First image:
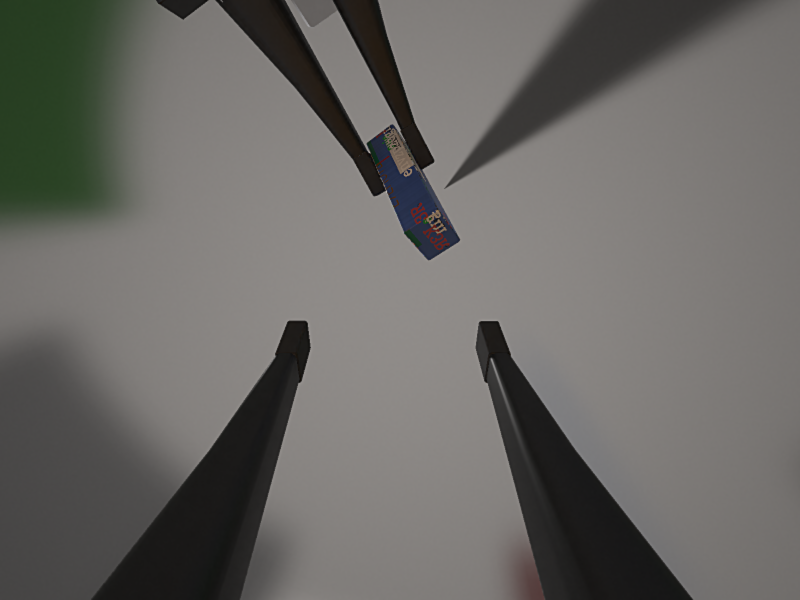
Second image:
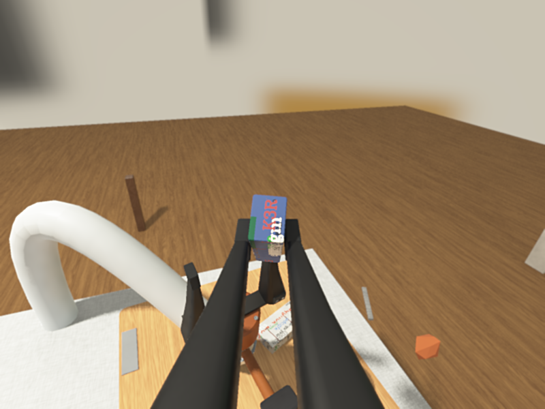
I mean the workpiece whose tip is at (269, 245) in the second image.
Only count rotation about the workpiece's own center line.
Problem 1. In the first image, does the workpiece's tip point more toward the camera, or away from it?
Toward

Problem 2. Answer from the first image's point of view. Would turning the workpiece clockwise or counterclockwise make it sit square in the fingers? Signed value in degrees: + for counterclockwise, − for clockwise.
-5

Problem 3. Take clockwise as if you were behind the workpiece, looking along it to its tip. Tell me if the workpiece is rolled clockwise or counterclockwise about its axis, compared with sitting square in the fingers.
Clockwise

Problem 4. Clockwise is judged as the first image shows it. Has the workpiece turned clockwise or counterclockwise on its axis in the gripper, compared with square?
Counterclockwise

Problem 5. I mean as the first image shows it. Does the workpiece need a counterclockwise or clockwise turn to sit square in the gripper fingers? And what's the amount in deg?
Clockwise, 5°
